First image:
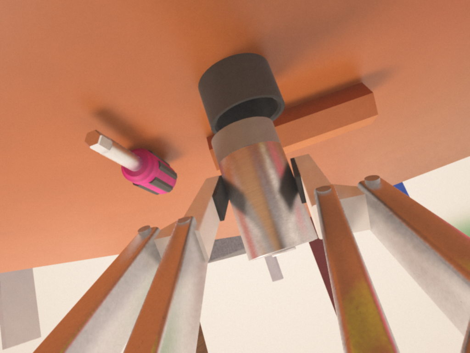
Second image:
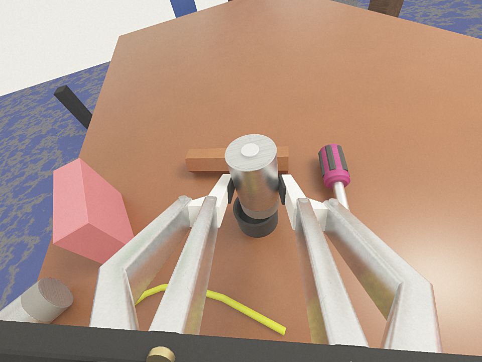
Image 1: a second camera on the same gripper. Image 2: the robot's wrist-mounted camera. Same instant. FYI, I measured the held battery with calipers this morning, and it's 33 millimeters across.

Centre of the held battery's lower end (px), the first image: (242, 133)
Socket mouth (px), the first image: (248, 118)
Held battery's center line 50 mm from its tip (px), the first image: (275, 227)
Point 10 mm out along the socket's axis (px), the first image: (254, 135)
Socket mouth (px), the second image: (254, 206)
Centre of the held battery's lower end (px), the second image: (260, 202)
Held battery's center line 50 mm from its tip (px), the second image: (252, 162)
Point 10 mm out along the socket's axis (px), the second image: (253, 200)
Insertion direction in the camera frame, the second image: [0.18, 0.61, 0.77]
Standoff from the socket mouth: 6.9 mm
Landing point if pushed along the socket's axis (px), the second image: (260, 206)
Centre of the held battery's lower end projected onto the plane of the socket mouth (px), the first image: (237, 121)
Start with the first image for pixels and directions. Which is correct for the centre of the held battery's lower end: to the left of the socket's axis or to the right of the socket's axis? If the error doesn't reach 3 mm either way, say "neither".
Left
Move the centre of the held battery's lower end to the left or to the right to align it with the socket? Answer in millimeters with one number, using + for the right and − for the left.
5.6
